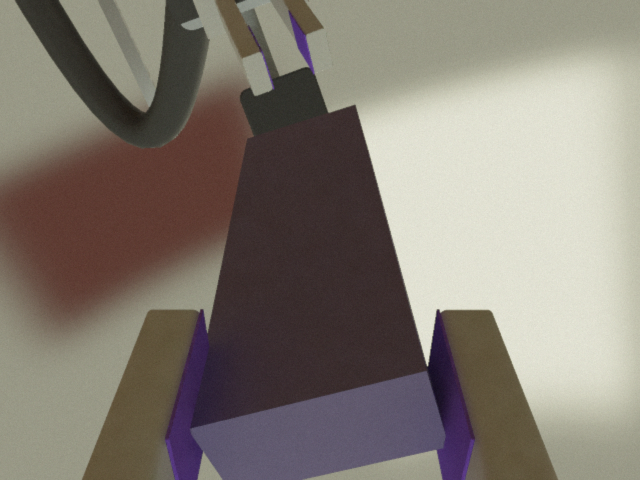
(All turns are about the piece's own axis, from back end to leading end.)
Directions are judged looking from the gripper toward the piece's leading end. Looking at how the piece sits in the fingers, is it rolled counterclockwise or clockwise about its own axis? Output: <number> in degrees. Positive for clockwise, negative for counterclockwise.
-18
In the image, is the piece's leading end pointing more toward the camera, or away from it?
Away
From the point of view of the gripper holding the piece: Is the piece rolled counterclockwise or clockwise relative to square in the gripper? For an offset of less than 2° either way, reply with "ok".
Counterclockwise
